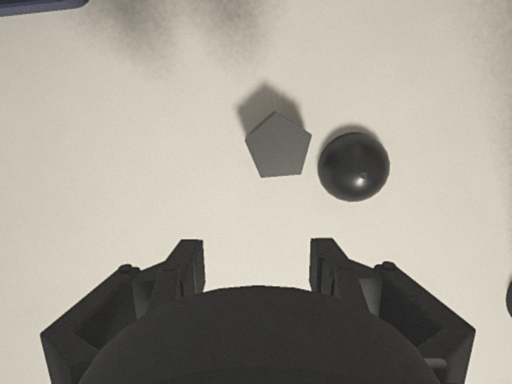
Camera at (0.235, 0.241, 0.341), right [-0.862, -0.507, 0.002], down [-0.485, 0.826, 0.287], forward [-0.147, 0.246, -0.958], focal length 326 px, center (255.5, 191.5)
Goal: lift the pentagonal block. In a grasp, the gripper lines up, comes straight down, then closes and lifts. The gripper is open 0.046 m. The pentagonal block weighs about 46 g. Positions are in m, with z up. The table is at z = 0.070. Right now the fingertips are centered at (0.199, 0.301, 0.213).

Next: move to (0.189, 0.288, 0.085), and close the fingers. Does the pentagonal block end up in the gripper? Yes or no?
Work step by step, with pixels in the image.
Open fingertips: (246, 177) and (303, 176)
Their height above the table: 0.015 m
Way in: clear.
The fingers overlap it by 0.017 m from their tips.
Width at the pads: 0.034 m
Once gripped, the pads press on it about 20° from head-on.
Weight: about 46 g
Center of mass: (277, 145), 0.020 m horizontally from the middle of where it's gripped
The pads can hold that.
Answer: Yes

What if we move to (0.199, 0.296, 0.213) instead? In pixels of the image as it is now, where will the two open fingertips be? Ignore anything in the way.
(209, 253) and (314, 252)

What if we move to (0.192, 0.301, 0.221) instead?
(217, 278) and (327, 277)
